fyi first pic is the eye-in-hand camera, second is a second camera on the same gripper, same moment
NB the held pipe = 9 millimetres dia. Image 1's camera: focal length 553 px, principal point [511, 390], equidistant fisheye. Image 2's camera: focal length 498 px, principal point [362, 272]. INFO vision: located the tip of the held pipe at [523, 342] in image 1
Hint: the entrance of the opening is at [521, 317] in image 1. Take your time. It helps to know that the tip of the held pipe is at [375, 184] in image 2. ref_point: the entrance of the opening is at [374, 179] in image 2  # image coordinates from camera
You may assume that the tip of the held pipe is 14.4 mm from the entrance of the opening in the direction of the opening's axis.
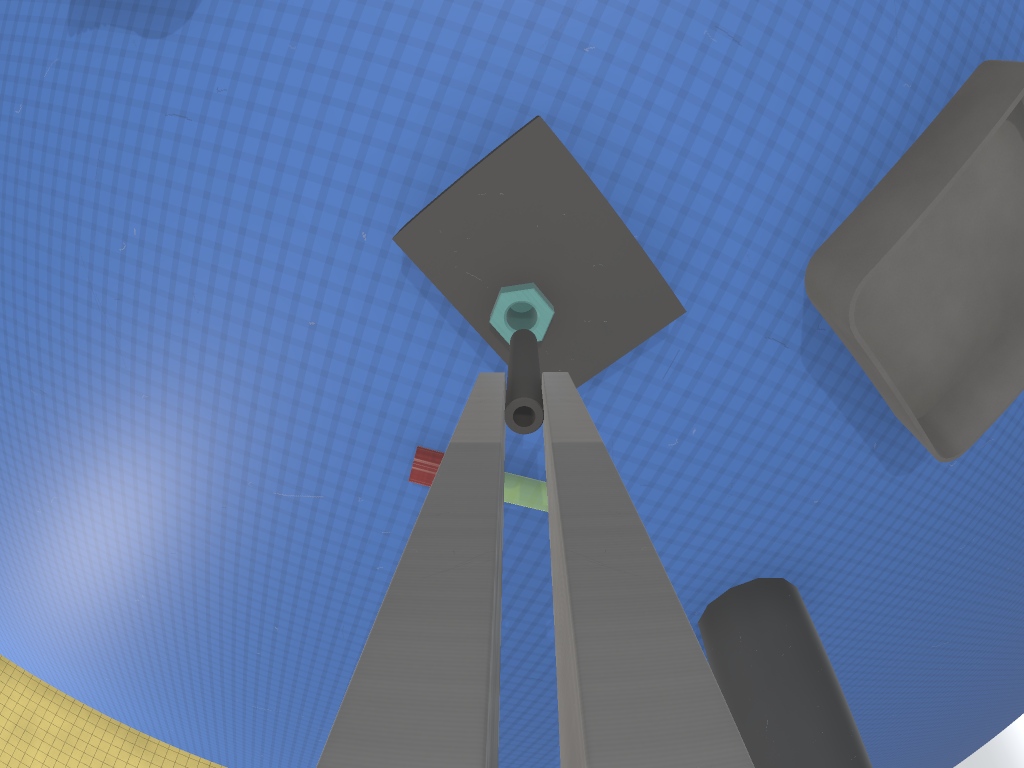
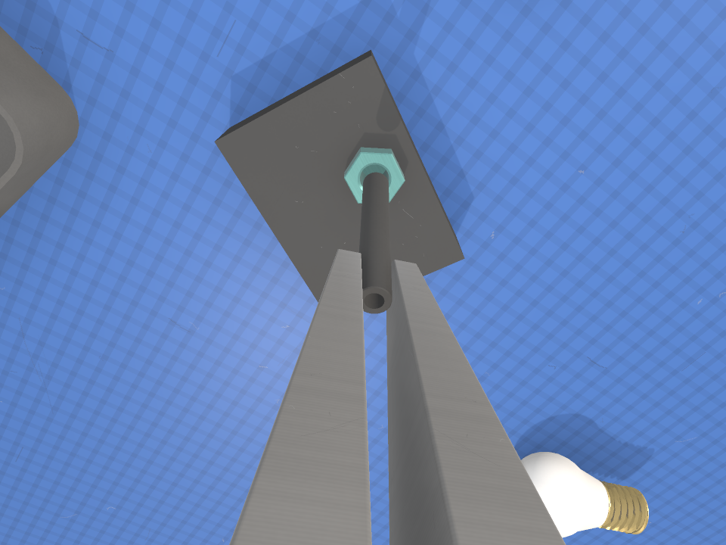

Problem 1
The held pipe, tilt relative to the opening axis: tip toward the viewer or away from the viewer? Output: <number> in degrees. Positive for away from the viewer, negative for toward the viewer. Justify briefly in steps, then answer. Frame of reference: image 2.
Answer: If it were straight, the held pipe would be seen about 19° from end-on
It's seen about 27° from end-on
Its rear end leans 27 - 19 = 8° away from the viewer, so its tip points toward the viewer
Final answer: -8

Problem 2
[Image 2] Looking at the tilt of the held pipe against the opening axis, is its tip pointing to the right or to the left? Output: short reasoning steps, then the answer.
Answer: Tip at [375, 184]
50 mm back along its center line: [374, 269]
If it were straight, that would be at [378, 245]
The difference has a component of 5.5 px to the left
At about 3.75 px/mm, that's 5.5 / 3.75 = 1.5 mm
Its rear end leans asin(1.5 / 50) = 2° that way, so its tip points to the right
Final answer: Right

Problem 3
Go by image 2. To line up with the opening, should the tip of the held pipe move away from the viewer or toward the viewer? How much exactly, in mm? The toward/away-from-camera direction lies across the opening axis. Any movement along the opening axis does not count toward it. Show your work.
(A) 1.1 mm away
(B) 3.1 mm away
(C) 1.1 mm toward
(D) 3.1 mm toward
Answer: Image 2: tip at [375, 184], opening at [374, 179]
Image 1: tip at [523, 342], opening at [521, 317]
Let g be the gap along the axis, d the offset away from image 2's camera, and s the offset to the right in image 2
s ≈ 0.4 mm
In image 2 it looks 1.6 mm out along the axis: 0.31 g + 0.95 d = 1.6
In image 1 it looks 8.1 mm out along the axis: 0.36 g - 0.91 d + 0.22 s = 8.1
Solving: g = 14.5 mm, d = -3.1 mm
Final answer: B
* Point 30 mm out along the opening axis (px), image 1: [522, 353]
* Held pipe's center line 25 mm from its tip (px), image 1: [523, 364]
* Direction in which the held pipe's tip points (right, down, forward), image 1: [0.02, -0.35, 0.94]
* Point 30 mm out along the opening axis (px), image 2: [375, 208]
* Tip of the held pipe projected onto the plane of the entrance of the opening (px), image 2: [375, 171]
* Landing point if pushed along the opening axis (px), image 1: [523, 325]

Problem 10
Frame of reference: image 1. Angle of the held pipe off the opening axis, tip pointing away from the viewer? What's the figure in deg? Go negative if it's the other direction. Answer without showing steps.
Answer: 9

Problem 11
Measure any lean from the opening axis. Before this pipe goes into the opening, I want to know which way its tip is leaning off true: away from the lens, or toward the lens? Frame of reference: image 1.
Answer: Away from the lens
